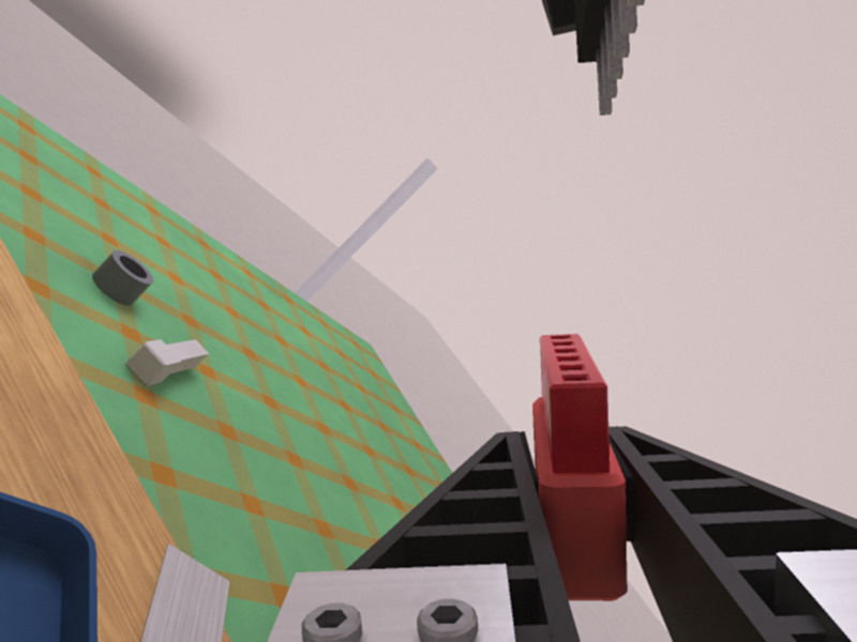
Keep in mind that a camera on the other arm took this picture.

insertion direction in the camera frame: [0.06, 0.99, 0.14]
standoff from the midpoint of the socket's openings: 34.1 mm
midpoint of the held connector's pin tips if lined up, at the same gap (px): (557, 75)
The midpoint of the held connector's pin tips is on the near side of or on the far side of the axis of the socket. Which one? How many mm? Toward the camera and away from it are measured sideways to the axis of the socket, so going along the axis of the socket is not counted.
near side, 1.5 mm
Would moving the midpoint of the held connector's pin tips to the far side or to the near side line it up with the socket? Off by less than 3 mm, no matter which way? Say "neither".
neither
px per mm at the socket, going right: 8.0
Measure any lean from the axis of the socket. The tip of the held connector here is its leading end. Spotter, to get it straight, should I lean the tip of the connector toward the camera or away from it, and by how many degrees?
Away from the camera, 16°
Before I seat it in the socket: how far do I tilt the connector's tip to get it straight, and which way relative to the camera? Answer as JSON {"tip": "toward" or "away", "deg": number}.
{"tip": "away", "deg": 16}
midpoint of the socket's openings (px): (567, 354)
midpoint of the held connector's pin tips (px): (618, 66)
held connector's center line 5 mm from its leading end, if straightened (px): (617, 20)
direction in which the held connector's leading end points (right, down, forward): [0.02, 0.99, -0.13]
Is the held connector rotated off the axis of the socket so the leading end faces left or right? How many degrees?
right, 1°
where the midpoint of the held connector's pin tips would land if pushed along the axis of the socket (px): (625, 355)
